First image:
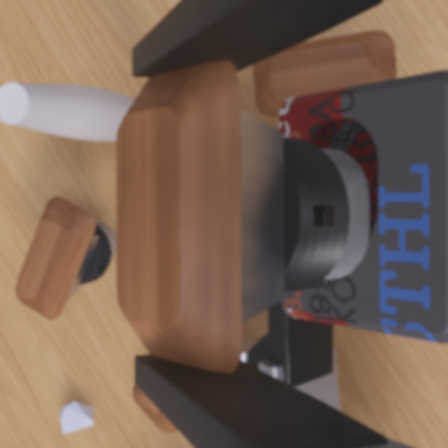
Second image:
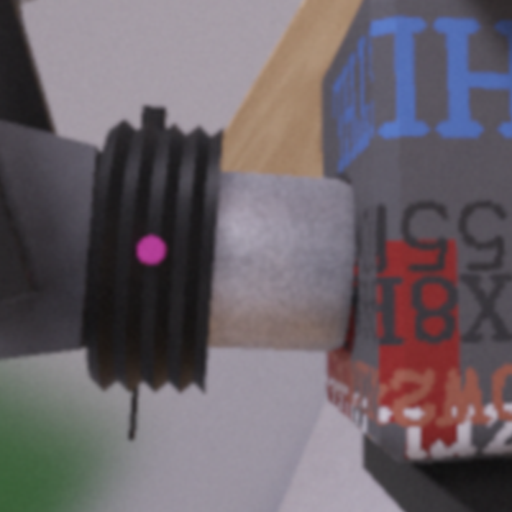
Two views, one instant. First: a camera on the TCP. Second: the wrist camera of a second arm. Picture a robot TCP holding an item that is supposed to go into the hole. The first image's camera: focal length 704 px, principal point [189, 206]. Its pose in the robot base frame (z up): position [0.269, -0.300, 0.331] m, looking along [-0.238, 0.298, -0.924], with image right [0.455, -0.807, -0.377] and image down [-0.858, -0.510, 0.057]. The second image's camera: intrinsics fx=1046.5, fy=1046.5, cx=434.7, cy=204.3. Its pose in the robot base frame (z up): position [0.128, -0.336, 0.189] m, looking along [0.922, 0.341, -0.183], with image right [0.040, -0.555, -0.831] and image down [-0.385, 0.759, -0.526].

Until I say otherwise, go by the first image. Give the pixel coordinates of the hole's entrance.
[336, 185]

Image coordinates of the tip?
[332, 214]

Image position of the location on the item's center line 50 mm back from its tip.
[157, 216]

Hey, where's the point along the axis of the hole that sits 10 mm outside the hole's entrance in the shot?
[304, 184]

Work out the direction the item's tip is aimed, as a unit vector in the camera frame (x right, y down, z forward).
[0.76, 0.00, 0.64]

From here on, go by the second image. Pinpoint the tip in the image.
[339, 266]

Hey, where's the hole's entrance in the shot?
[340, 266]

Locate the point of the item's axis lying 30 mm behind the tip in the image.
[85, 252]

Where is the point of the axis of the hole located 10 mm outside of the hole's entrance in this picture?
[262, 268]

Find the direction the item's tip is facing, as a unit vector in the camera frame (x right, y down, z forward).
[0.98, 0.07, 0.20]

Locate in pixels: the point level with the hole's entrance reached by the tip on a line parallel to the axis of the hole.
[347, 266]

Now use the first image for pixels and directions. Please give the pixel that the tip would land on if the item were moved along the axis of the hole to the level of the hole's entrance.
[335, 213]

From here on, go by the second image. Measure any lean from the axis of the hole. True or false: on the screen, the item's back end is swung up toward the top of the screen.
True

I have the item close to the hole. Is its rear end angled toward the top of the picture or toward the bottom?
Top

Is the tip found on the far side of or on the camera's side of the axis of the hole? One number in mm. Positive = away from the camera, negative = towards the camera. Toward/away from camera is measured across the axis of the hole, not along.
-7

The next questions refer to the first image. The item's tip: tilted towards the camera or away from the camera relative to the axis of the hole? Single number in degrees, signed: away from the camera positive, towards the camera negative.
5

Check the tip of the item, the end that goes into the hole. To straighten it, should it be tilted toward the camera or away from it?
Toward the camera
